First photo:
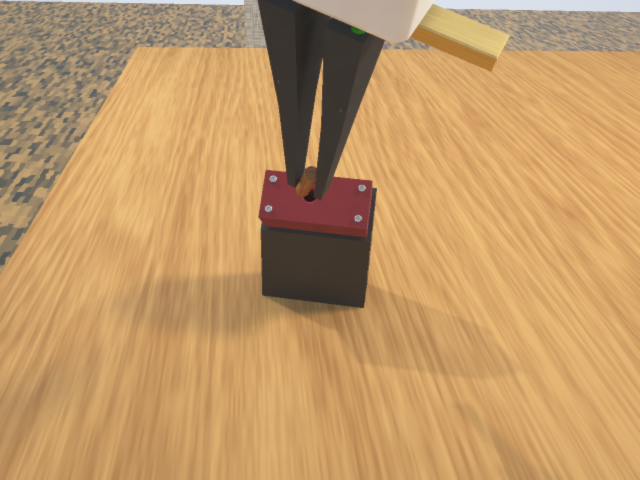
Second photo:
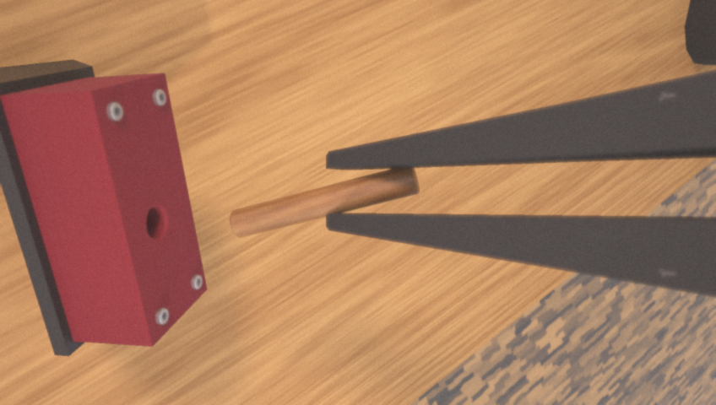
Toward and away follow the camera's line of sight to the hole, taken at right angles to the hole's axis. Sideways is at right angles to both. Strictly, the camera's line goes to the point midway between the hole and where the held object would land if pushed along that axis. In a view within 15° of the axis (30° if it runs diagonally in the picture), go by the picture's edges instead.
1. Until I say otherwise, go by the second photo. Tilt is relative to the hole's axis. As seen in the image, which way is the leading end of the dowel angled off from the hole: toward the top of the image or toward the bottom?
bottom

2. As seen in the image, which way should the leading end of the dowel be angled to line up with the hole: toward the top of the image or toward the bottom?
top

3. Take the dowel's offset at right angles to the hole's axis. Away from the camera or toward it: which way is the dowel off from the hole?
away
